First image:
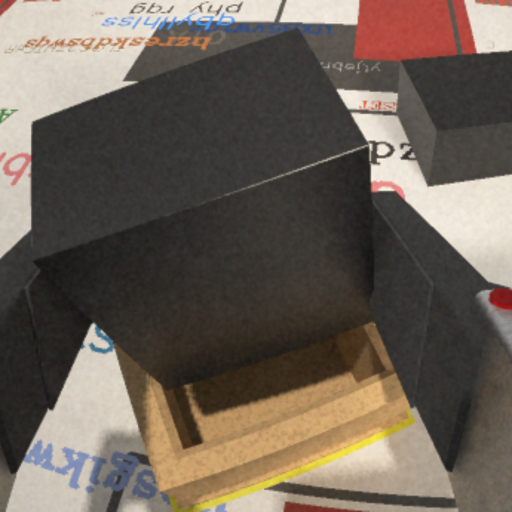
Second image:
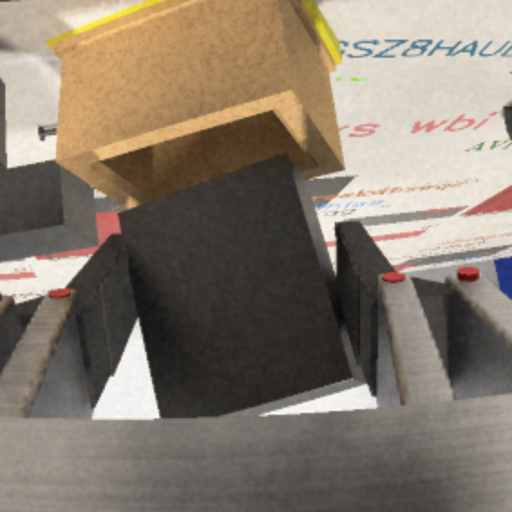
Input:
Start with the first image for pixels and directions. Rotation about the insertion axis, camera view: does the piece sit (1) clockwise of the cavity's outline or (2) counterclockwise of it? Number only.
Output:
1

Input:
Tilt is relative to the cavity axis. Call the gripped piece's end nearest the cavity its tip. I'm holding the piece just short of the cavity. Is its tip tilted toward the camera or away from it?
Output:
Toward the camera.

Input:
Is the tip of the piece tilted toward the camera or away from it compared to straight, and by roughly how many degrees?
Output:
Toward the camera, 3°

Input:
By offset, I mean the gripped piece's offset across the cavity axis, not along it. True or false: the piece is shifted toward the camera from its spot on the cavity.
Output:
False

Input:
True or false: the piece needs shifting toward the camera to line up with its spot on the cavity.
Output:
True

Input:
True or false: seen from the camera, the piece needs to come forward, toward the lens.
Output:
True

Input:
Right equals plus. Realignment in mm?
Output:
1.5 mm

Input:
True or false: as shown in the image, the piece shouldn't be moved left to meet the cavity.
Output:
True

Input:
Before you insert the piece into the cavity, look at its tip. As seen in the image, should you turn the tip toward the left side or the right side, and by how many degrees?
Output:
The left side, 9 degrees

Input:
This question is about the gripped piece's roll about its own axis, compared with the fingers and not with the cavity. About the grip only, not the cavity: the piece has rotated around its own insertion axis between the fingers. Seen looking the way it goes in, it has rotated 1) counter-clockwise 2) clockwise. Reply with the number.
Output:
1

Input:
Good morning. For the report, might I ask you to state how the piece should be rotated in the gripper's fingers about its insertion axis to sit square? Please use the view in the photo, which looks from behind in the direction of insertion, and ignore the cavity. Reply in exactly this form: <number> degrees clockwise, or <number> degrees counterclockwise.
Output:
14 degrees clockwise

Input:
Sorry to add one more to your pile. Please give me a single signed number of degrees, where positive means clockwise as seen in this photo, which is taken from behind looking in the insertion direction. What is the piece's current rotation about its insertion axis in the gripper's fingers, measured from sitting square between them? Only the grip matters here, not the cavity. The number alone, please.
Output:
-14
